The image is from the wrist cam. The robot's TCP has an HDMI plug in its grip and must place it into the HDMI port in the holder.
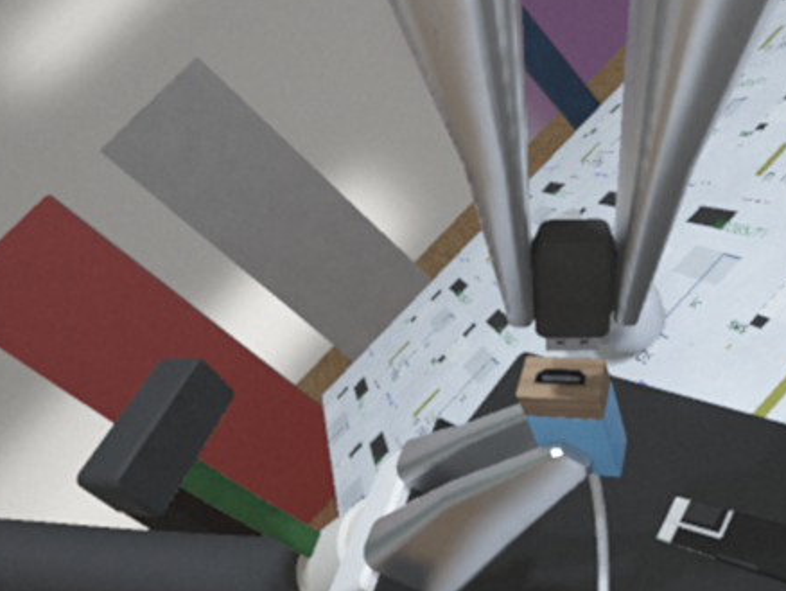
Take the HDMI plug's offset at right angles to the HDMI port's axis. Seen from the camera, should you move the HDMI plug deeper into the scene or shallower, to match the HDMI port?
Deeper

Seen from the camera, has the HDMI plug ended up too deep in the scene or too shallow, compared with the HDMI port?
Too shallow

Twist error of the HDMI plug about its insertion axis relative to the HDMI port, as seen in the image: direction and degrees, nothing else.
counterclockwise 12°

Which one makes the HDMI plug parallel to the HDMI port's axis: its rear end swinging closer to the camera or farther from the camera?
farther

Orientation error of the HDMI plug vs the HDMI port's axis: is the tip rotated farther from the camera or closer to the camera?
farther

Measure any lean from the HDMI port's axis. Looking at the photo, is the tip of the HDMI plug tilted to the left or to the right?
To the left.
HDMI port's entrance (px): [560, 376]
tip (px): [571, 344]
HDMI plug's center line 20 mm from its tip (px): [572, 298]
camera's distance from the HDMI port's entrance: 19.7 cm
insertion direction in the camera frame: [0.25, 0.69, 0.68]
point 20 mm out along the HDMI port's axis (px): [544, 331]
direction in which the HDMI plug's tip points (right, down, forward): [0.04, 0.63, 0.77]
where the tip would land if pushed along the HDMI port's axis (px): [581, 375]
